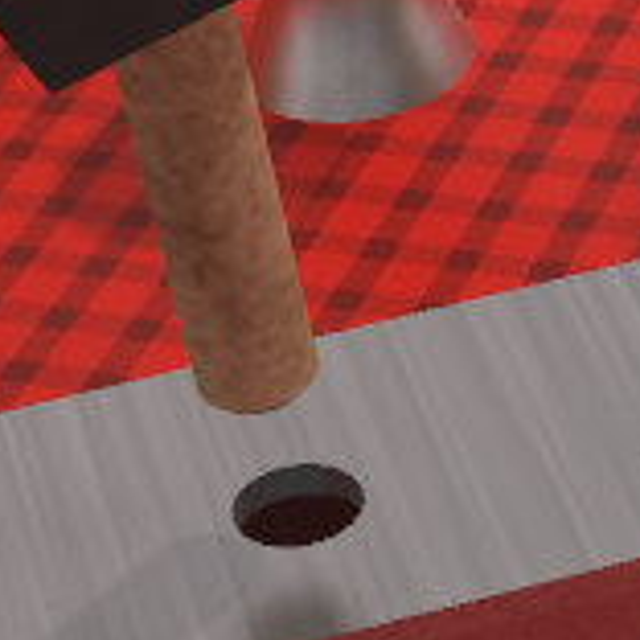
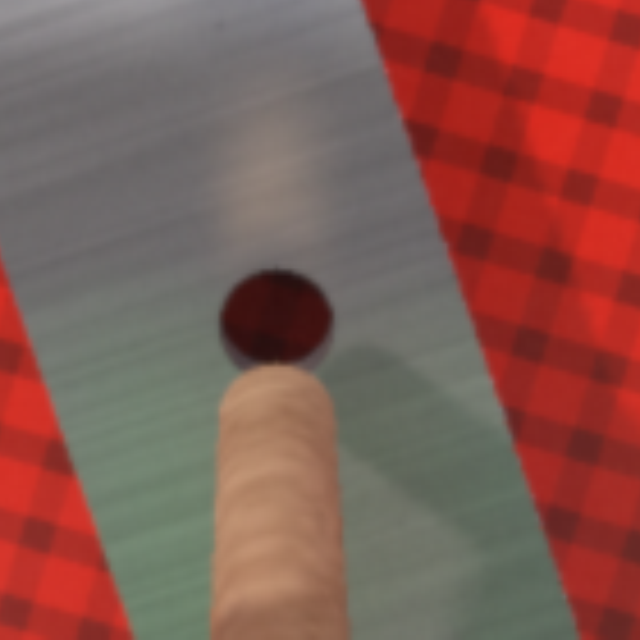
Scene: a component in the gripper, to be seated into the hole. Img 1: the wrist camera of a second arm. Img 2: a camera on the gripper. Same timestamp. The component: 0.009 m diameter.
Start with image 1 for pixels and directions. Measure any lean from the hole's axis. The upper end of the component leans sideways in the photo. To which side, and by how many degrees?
Left, 4°
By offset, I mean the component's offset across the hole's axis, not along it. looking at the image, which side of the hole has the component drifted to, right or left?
left
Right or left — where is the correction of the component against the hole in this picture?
Right
